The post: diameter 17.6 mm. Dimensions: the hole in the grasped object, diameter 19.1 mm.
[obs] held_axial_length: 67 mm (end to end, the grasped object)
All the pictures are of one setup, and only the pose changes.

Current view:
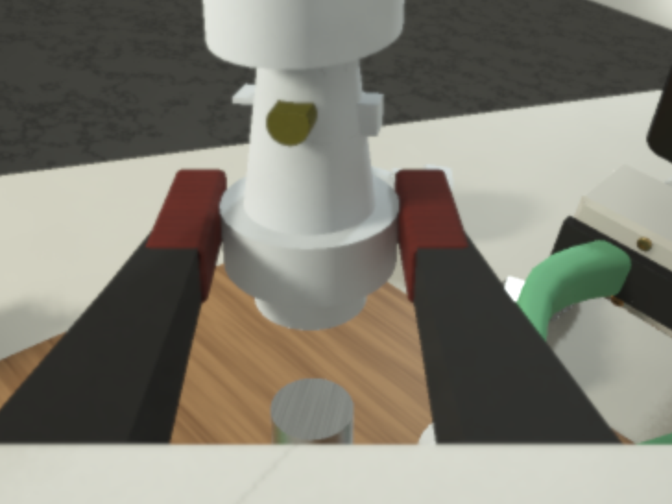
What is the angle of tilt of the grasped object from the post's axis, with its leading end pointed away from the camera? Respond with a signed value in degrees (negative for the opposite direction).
0

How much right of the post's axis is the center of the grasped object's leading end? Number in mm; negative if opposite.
0.0

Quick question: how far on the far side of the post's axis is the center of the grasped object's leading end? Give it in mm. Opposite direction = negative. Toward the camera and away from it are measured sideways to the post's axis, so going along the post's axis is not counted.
0.0
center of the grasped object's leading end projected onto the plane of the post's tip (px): x=312, y=407

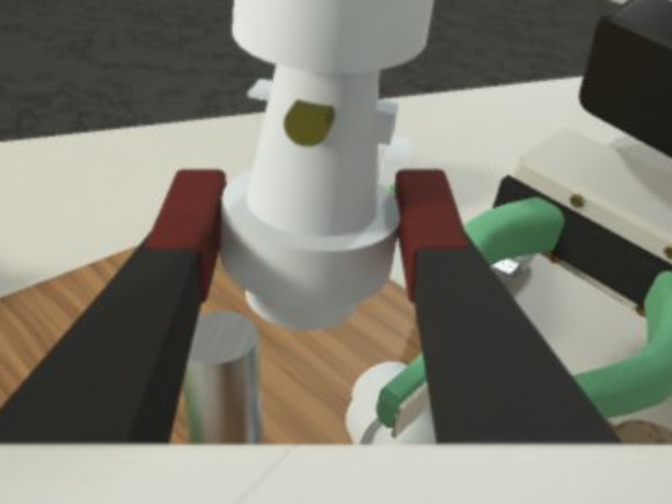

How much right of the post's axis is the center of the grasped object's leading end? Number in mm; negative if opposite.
+17.7

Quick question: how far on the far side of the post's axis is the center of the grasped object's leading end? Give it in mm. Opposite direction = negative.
-12.8
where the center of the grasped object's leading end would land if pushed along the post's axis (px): x=302, y=370

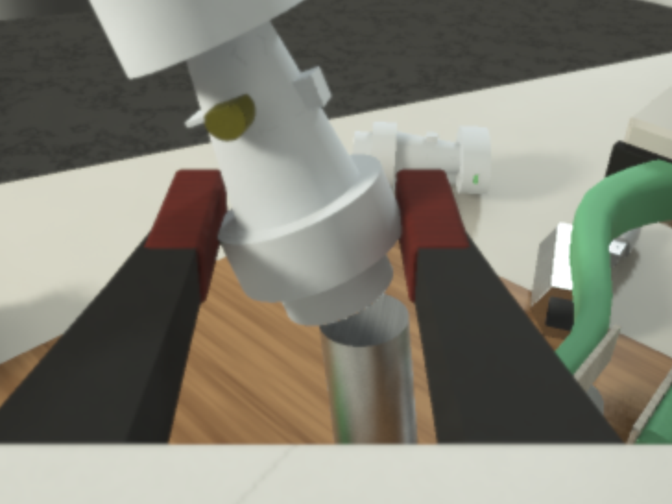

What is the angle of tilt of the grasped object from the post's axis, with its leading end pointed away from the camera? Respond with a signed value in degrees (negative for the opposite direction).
-6

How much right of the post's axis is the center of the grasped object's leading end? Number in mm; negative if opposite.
-3.9

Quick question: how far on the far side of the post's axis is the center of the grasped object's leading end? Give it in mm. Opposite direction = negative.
0.0
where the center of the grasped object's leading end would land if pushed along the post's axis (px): x=343, y=319

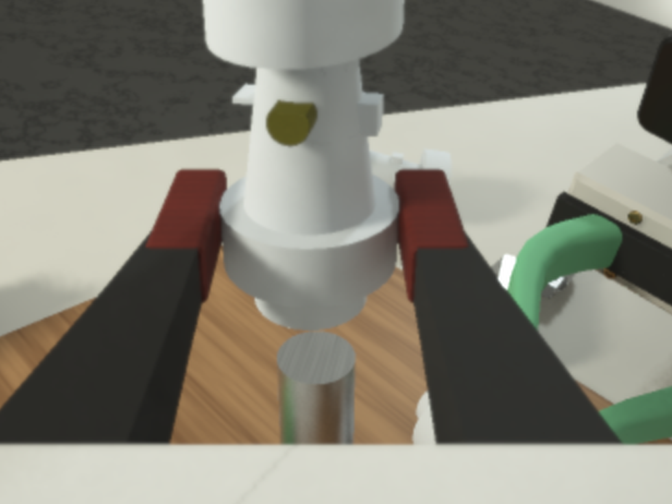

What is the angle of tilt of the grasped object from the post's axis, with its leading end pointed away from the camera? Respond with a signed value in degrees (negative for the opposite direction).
0

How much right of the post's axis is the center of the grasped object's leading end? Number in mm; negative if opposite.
-1.0

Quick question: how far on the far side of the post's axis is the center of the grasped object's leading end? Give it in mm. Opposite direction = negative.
-11.5
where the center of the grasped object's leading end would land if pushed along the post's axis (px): x=311, y=393

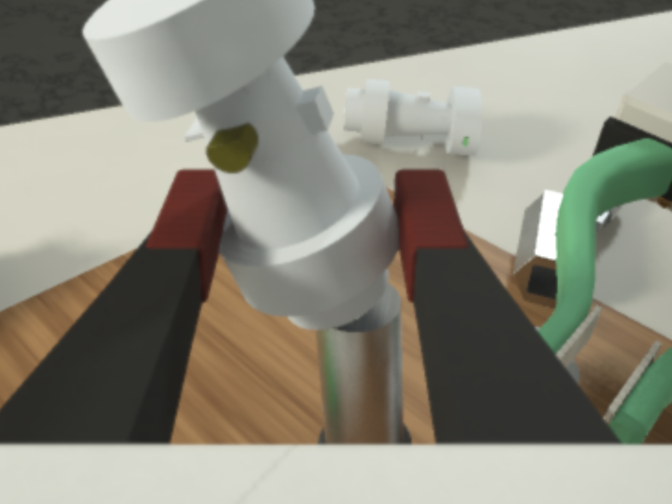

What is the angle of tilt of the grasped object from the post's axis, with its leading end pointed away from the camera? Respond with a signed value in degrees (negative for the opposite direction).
+1

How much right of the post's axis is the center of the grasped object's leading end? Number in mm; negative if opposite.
-3.9

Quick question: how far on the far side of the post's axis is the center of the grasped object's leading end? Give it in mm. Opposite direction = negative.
-0.9
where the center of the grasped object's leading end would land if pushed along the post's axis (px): x=337, y=306

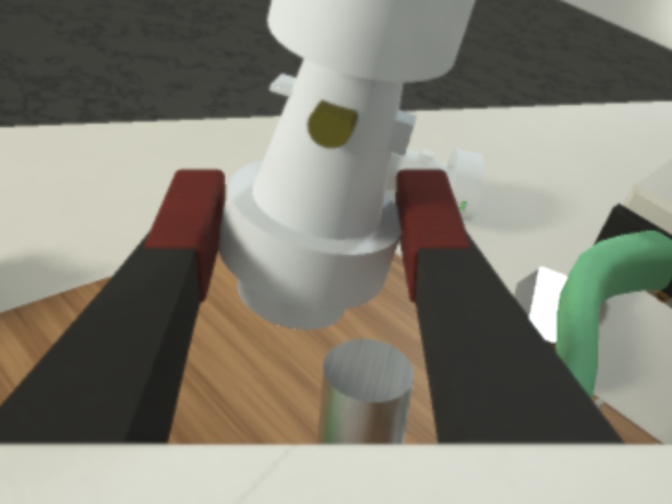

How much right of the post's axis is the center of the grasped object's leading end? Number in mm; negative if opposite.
-16.2

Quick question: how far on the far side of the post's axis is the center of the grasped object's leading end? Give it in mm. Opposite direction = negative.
+6.0
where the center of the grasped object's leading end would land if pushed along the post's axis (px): x=289, y=340

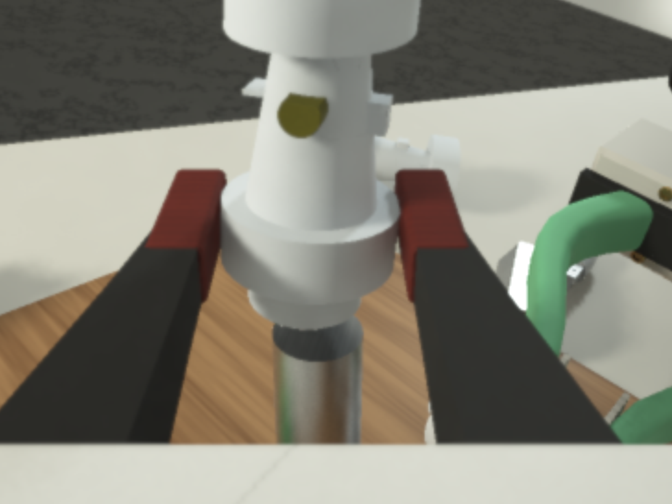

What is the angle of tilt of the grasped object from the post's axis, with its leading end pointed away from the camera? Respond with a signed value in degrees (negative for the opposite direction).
-1

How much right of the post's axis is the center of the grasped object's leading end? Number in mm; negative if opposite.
-2.4

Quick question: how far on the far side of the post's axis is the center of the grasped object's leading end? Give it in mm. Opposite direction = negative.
+3.5
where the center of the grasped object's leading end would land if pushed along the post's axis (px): x=305, y=320
